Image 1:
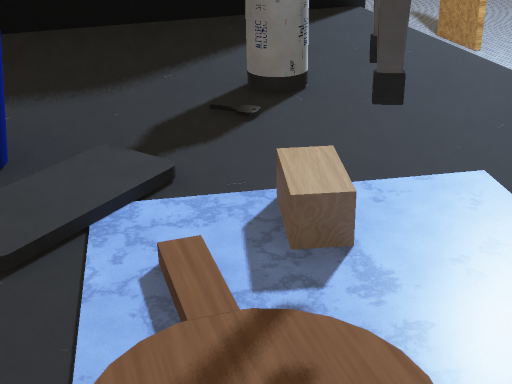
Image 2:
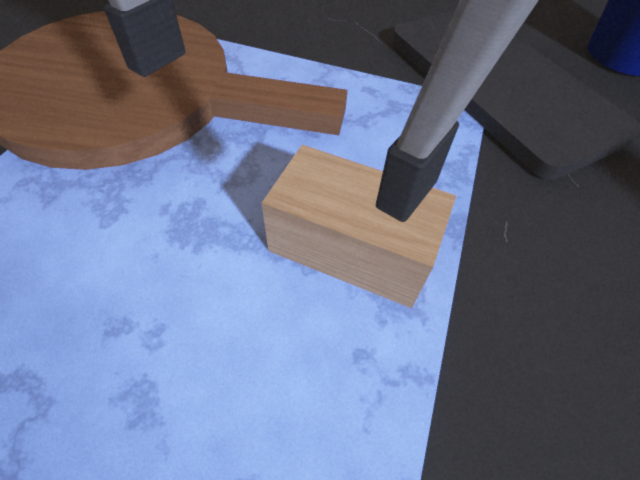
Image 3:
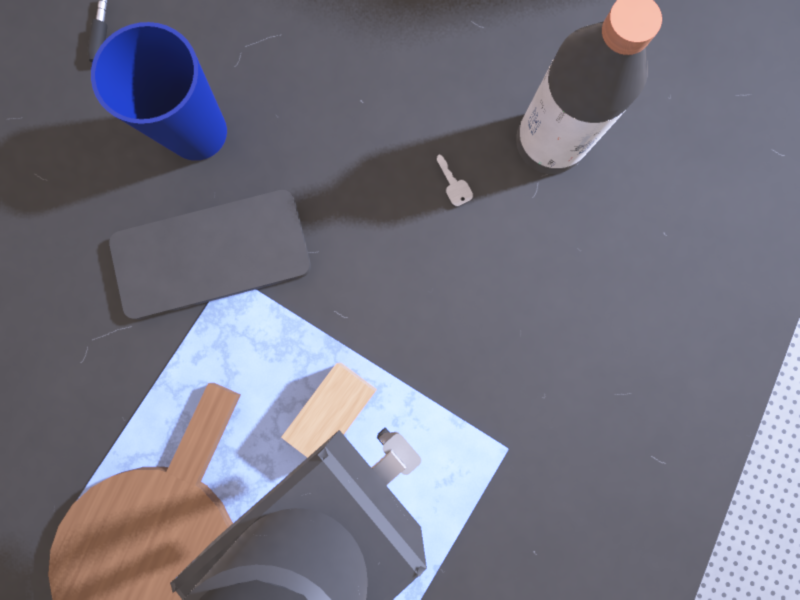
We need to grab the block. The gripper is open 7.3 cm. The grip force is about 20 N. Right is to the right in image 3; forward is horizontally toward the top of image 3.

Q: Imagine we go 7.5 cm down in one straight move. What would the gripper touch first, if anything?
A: Nothing
